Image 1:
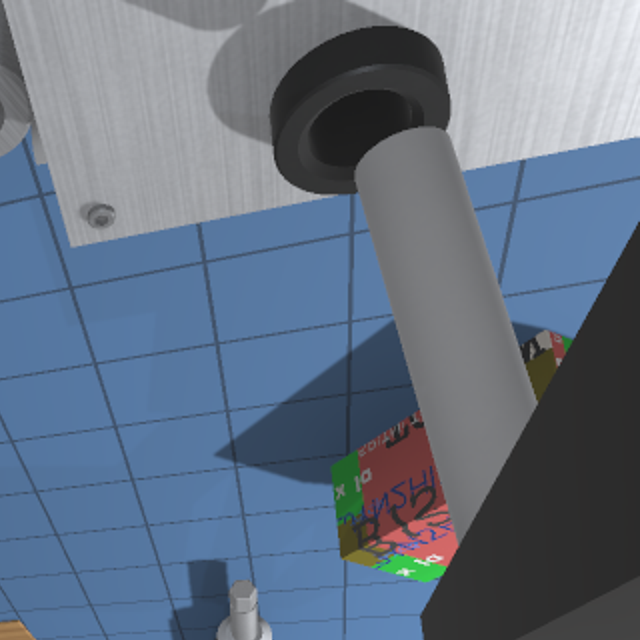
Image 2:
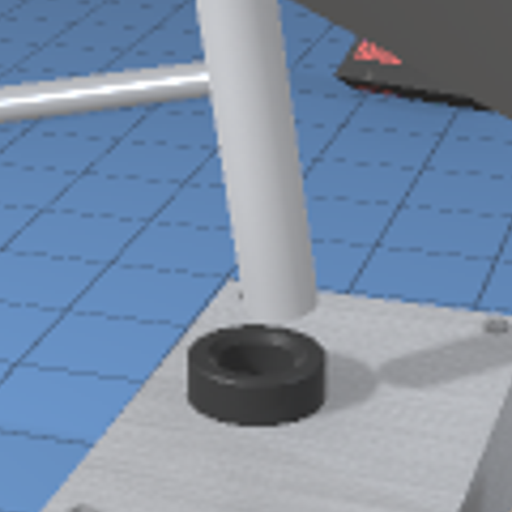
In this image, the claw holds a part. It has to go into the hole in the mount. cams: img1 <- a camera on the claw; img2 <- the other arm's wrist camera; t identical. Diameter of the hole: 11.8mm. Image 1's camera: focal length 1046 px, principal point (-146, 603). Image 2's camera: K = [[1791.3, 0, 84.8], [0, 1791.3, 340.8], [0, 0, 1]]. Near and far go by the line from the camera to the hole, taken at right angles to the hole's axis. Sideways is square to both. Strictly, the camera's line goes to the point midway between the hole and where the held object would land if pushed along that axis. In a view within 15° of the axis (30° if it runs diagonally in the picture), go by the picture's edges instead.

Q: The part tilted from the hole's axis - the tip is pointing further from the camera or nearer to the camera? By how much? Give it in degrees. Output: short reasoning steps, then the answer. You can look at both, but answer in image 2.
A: If it were straight, the part would be seen about 66° from end-on
It's seen about 62° from end-on
Its back end leans 66 - 62 = 4° nearer to the camera, so its tip points further from the camera
Final answer: 4° further
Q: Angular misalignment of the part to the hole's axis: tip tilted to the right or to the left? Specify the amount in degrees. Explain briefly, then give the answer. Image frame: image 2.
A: Tip at (281, 304)
30 mm back along its center line: (251, 102)
If it were straight, that would be at (285, 93)
The difference has a component of 33.8 px to the left
At about 7.73 px/mm, that's 33.8 / 7.73 = 4.4 mm
Its back end leans asin(4.4 / 30) = 8° that way, so its tip points to the right
Final answer: 8° right
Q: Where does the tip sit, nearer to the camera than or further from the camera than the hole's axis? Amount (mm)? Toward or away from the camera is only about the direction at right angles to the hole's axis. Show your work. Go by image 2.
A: Image 2: tip at (281, 304), hole at (256, 352)
Image 1: tip at (402, 160), hole at (359, 136)
Let g be the gap along the axis, d the offset away from image 2's camera, and s the offset to the right in image 2
s ≈ 3.3 mm
In image 2 it looks 6.7 mm out along the axis: 0.9 g + 0.43 d = 6.7
In image 1 it looks 3.9 mm across the axis (right is positive): -0.99 d - 0.15 s = 3.9
Solving: g = 9.6 mm, d = -4.4 mm
Final answer: 4.4 mm nearer
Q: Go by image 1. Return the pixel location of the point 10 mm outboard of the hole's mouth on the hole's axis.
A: (368, 197)
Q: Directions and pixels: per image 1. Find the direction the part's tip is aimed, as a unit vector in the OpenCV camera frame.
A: [-0.06, -0.94, 0.34]
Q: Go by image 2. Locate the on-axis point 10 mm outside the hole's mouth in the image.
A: (257, 288)
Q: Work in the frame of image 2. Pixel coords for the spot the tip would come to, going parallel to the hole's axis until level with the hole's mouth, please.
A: (280, 366)
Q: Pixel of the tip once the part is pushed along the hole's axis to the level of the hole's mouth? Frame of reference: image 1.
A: (392, 100)
